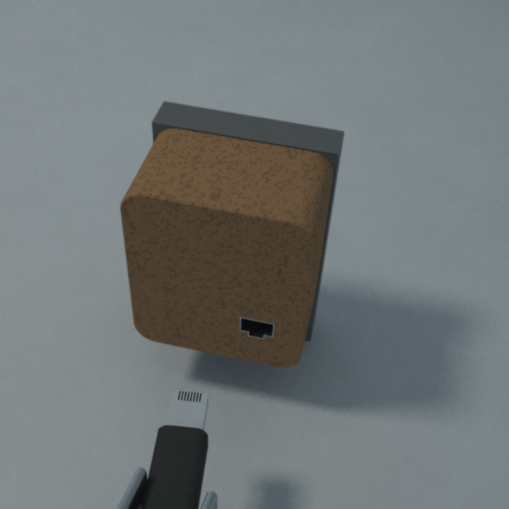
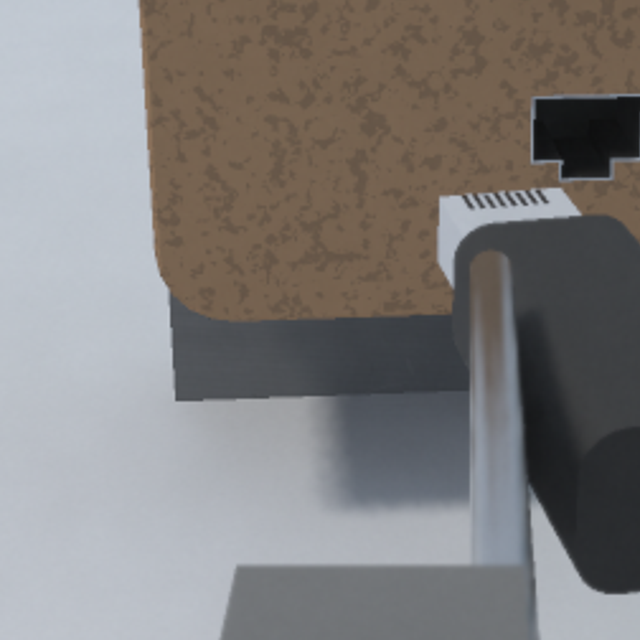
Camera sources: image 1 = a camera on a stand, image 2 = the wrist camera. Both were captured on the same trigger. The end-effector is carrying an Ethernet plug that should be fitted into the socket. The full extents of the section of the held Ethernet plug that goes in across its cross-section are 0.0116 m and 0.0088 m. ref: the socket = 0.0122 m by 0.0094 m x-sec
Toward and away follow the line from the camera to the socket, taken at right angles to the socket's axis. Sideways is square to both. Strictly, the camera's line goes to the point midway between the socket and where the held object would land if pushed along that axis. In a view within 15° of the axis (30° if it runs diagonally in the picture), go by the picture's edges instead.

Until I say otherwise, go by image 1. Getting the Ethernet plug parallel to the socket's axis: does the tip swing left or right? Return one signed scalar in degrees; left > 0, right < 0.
-7
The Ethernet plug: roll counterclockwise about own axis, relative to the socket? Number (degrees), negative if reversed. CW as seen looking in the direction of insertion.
0
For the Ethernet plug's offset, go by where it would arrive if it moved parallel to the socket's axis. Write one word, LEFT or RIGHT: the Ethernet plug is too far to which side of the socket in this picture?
LEFT
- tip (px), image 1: (191, 396)
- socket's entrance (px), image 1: (256, 327)
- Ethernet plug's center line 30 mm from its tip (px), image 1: (175, 480)
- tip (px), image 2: (498, 224)
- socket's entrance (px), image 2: (587, 128)
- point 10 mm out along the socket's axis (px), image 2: (602, 156)
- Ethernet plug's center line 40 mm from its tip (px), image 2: (628, 419)
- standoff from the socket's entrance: 36.2 mm
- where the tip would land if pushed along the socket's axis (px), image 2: (459, 111)
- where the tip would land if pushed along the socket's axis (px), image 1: (218, 315)
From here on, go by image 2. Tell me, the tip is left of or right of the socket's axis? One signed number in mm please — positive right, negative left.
-12.2
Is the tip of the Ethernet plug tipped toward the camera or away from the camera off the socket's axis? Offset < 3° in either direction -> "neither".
toward
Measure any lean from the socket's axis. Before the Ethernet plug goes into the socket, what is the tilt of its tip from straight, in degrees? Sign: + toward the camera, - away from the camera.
+5°
